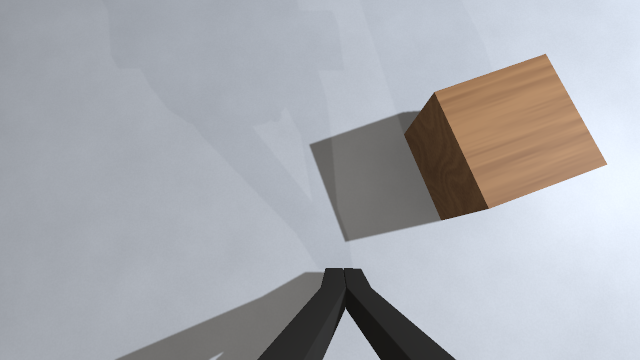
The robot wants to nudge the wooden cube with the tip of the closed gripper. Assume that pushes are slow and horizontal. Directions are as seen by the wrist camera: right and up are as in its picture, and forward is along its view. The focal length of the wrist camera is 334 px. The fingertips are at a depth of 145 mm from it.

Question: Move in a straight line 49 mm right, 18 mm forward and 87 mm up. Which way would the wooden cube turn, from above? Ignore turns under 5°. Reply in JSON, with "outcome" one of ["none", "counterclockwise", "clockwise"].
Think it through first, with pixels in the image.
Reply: The push goes from [343, 278] to [439, 89].
In the image, it goes mostly up.
The center of mass is at [487, 146]. Projected to the push's height, it's at [471, 156].
The push's line passes left of the center of mass.
Pushing up, left of the center of mass, turns it clockwise.
Answer: {"outcome": "clockwise"}
